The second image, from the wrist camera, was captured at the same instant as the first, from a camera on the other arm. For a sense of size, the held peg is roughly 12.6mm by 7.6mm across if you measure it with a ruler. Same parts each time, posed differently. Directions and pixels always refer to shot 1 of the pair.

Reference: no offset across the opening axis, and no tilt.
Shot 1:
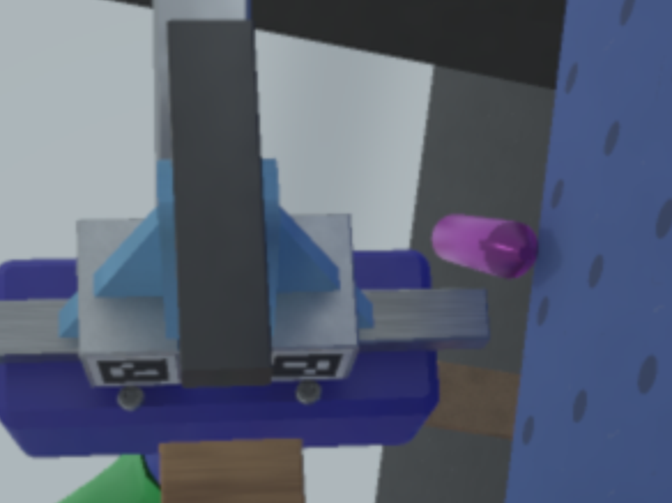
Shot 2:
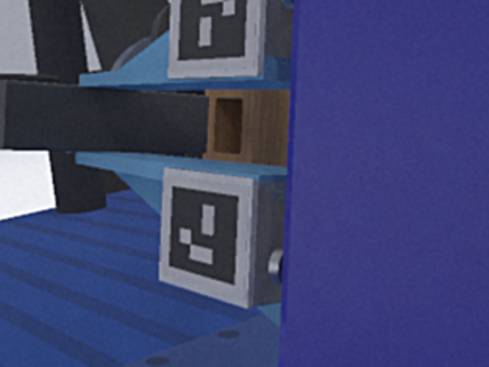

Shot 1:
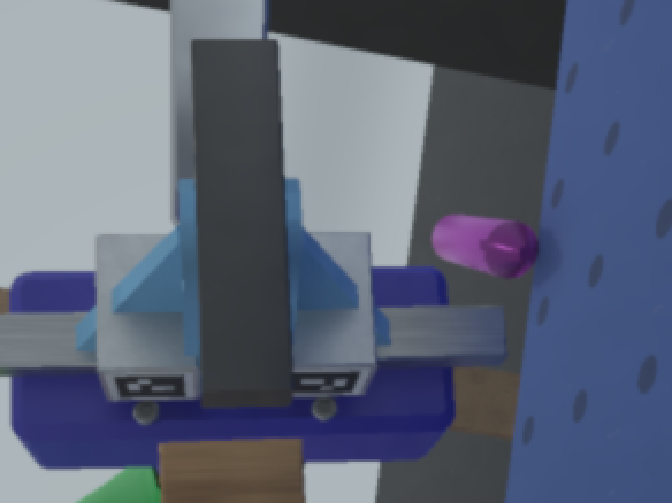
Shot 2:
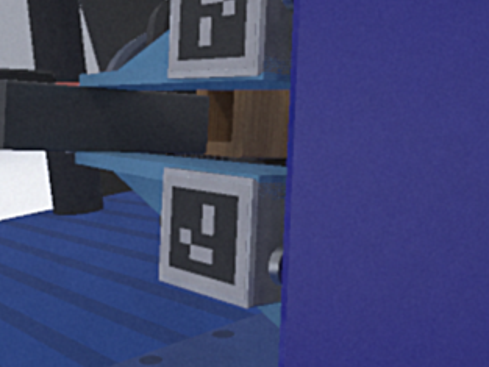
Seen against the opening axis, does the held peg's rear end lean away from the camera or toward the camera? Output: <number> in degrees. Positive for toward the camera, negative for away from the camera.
0

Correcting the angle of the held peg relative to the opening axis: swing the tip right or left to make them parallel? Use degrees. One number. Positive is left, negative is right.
-1

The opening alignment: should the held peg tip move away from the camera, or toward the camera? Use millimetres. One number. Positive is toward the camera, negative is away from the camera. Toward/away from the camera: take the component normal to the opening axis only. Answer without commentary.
0.1

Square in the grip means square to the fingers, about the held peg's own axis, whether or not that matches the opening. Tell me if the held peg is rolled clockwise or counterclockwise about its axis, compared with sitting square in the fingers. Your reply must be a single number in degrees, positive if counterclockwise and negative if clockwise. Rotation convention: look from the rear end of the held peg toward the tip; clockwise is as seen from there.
0
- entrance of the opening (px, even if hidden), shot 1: (230, 453)
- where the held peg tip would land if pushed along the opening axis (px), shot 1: (249, 452)
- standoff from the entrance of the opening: 7.7 mm

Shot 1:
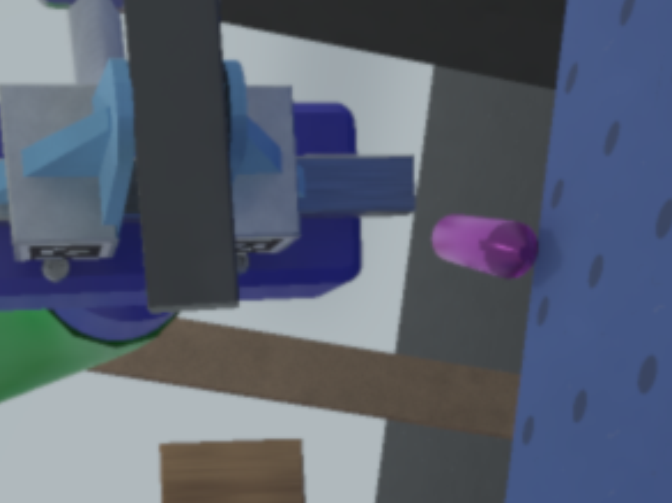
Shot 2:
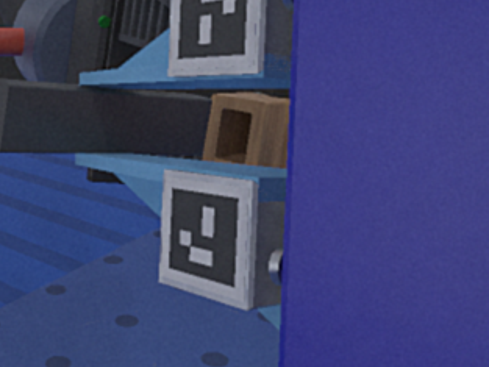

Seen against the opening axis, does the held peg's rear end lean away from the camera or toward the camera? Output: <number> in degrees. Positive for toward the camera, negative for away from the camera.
16

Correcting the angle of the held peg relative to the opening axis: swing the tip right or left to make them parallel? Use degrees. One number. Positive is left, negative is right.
2

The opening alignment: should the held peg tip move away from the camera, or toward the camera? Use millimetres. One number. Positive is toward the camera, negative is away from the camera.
0.0

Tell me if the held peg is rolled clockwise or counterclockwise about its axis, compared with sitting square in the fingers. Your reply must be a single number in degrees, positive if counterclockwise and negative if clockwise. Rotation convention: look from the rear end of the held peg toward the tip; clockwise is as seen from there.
-10
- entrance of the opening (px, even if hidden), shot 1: (230, 453)
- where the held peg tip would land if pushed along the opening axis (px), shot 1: (200, 454)
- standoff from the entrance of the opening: 21.1 mm
